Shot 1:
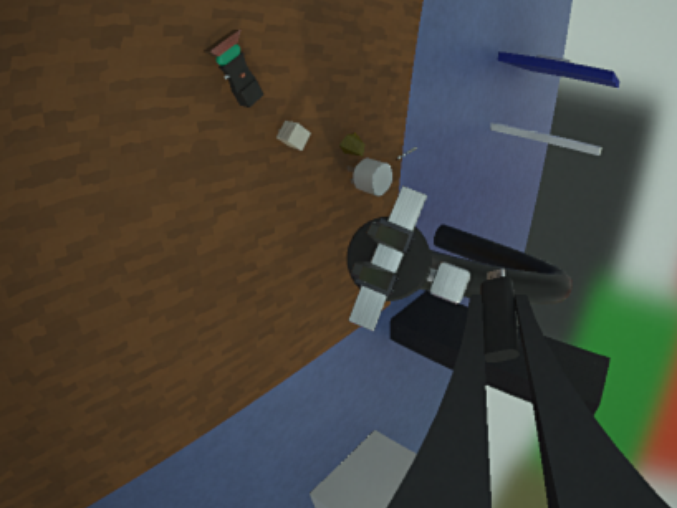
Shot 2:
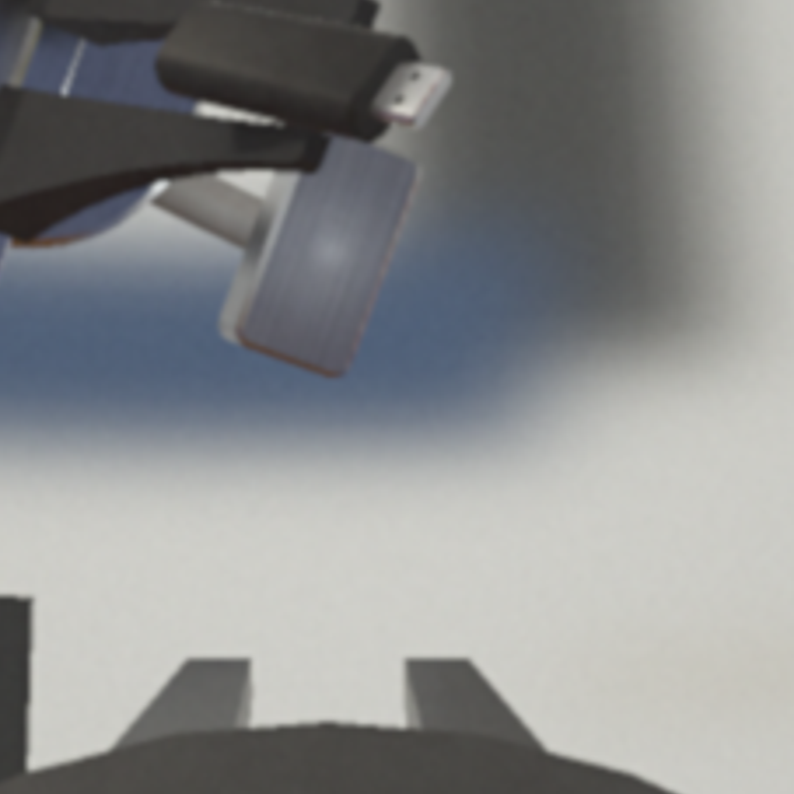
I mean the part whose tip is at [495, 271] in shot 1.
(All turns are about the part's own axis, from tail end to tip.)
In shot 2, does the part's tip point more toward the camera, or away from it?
Toward
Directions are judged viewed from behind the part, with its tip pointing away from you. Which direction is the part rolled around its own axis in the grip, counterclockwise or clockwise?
Counterclockwise
